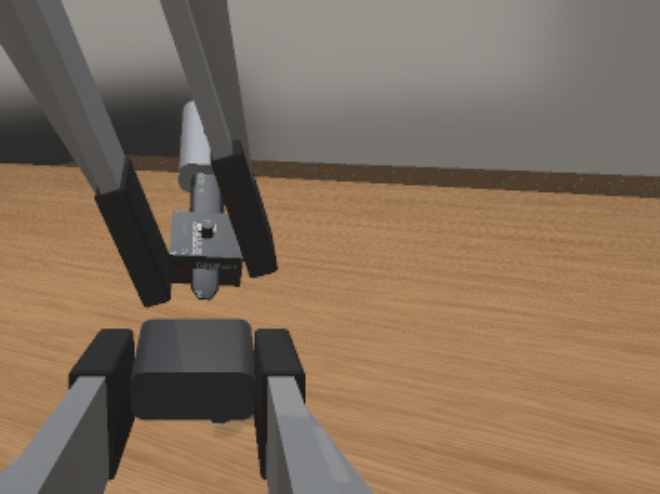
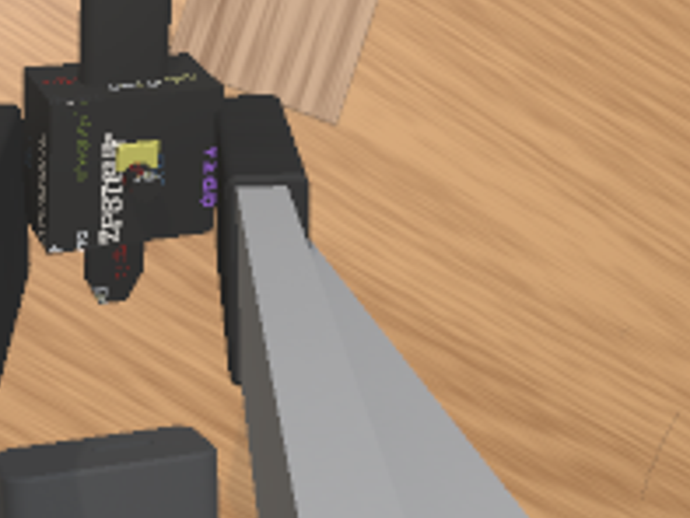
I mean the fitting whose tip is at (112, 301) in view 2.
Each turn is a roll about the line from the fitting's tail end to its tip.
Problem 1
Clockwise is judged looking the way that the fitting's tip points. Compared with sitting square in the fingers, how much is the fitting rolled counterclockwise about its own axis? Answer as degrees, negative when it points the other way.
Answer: 21
